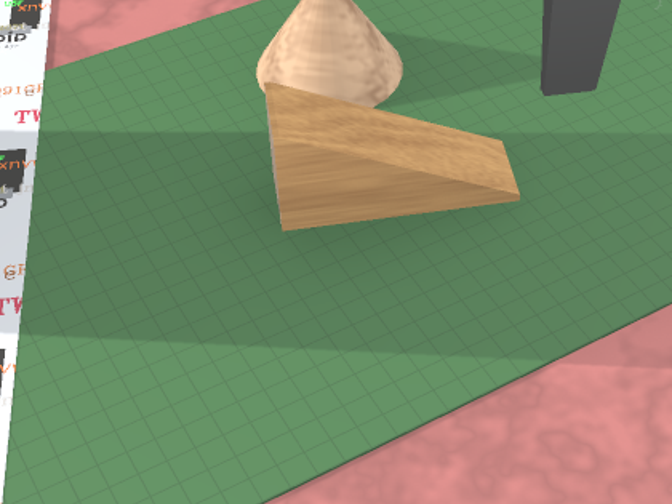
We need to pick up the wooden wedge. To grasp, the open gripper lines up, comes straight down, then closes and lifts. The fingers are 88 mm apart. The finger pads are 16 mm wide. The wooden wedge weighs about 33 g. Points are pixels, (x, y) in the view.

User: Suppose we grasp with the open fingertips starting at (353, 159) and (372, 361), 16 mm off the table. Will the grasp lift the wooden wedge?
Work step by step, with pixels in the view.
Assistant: Way in: a finger hits the wooden wedge at (327, 121).
Answer: No.
